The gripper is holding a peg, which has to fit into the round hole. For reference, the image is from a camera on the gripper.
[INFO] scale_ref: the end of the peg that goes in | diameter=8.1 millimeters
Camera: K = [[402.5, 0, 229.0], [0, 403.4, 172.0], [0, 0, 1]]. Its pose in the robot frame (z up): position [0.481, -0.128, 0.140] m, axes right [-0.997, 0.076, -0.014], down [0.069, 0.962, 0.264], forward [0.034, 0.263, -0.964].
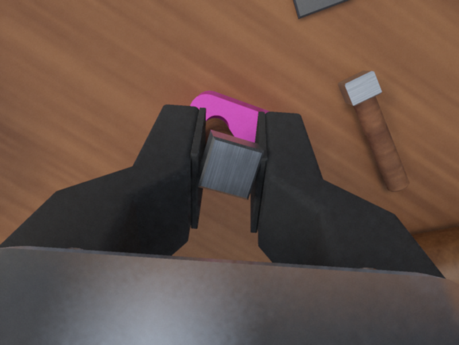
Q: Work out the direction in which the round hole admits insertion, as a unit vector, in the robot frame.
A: [0.00, 0.00, -1.00]
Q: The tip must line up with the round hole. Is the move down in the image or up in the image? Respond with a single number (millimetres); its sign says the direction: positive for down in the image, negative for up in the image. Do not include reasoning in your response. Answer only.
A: 1
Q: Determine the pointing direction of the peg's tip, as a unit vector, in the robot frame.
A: [0.12, -0.01, -0.99]
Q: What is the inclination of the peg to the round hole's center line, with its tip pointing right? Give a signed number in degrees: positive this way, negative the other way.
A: -7
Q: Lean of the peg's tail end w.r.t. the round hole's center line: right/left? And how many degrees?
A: 7° right
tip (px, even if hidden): (214, 131)
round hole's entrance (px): (216, 127)
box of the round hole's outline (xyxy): [203, 115, 229, 140]
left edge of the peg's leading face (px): (203, 131)
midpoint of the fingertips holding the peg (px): (229, 146)
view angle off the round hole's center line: 9°
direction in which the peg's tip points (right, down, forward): [-0.11, -0.26, 0.96]
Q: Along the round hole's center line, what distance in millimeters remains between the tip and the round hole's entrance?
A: Unclear when looking along the axis: about 6 to 20 mm. A look from the side would help.
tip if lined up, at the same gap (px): (214, 134)
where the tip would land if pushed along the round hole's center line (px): (216, 124)
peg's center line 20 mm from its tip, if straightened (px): (210, 144)
